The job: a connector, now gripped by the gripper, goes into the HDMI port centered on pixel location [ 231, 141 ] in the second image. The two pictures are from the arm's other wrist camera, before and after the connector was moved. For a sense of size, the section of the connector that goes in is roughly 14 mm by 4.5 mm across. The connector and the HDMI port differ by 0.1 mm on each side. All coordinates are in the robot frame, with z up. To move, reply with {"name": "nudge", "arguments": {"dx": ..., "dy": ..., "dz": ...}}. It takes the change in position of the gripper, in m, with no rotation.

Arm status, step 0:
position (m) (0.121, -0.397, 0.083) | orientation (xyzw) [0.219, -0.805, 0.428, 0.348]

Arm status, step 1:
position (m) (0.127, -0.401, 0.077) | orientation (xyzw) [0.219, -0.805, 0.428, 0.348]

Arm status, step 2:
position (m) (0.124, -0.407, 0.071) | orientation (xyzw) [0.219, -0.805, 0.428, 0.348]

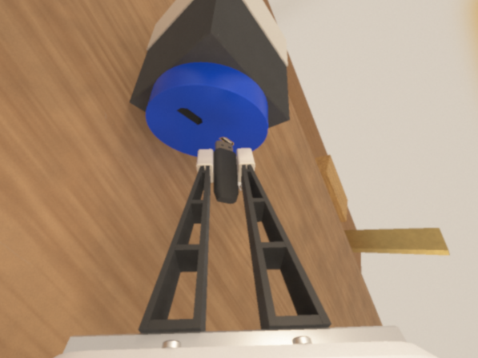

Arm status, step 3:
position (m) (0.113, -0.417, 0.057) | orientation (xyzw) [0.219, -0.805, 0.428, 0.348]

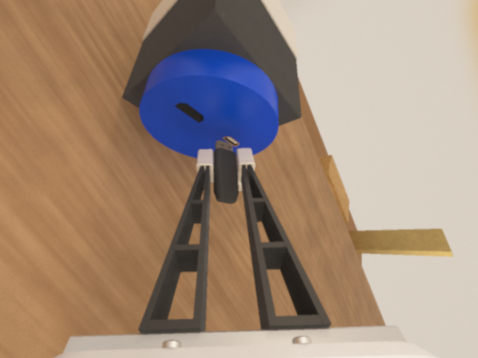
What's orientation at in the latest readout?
[0.219, -0.805, 0.428, 0.348]
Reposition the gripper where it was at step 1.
{"name": "nudge", "arguments": {"dx": 0.014, "dy": 0.016, "dz": 0.020}}
